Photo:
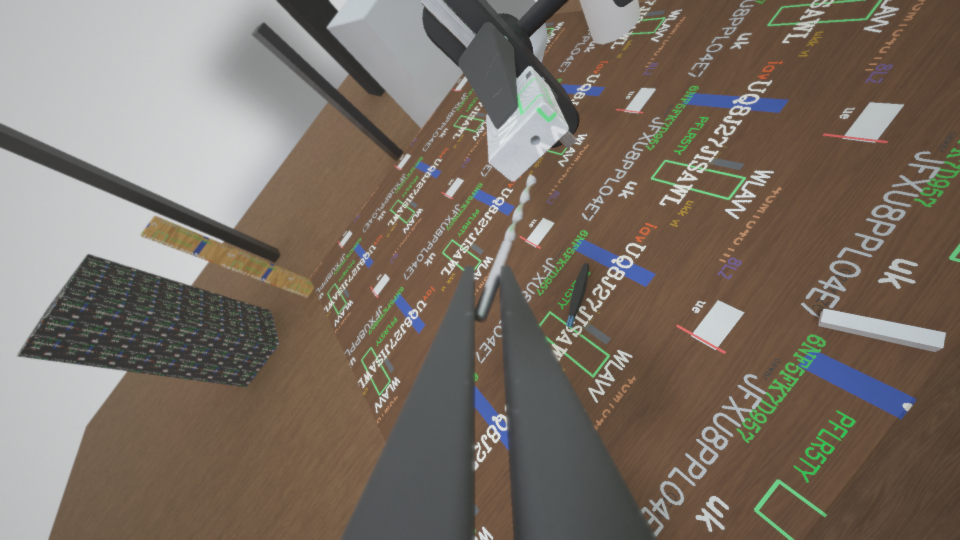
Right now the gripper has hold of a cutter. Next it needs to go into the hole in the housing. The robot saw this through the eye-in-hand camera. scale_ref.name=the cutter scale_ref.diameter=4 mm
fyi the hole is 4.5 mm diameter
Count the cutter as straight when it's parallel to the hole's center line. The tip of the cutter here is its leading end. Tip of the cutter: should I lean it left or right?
Left.
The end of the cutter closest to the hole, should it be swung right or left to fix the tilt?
It should be swung left.
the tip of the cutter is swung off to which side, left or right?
right
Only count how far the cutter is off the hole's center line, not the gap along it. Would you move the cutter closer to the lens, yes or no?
Yes
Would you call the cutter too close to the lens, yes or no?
No
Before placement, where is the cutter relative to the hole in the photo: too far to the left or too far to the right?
It's too far to the left.
